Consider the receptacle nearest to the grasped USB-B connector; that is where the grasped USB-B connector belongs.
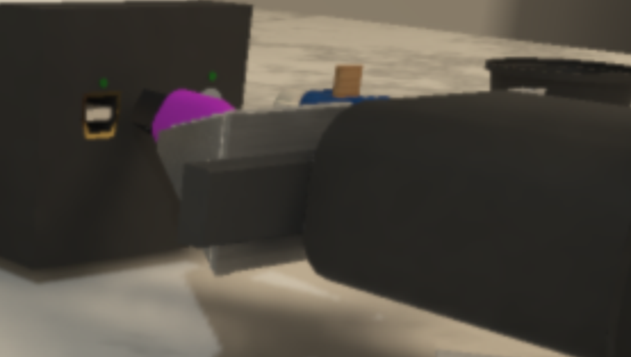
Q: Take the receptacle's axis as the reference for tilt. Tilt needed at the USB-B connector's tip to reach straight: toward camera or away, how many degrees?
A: Toward, 8°

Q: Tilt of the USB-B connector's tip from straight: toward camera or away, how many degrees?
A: Away, 8°

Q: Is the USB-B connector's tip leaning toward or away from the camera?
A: It's leaning away from the camera.

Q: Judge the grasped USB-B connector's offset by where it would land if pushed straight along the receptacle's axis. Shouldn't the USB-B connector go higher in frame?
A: No

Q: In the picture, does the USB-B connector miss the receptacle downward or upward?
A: It misses upward in the picture.

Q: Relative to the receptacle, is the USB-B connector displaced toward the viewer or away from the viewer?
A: Away from the viewer

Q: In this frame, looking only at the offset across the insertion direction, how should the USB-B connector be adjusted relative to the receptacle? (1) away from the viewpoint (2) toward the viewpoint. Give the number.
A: 2

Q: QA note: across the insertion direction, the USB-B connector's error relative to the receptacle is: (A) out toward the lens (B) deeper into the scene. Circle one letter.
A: B

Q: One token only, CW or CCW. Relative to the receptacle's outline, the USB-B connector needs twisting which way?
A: CCW
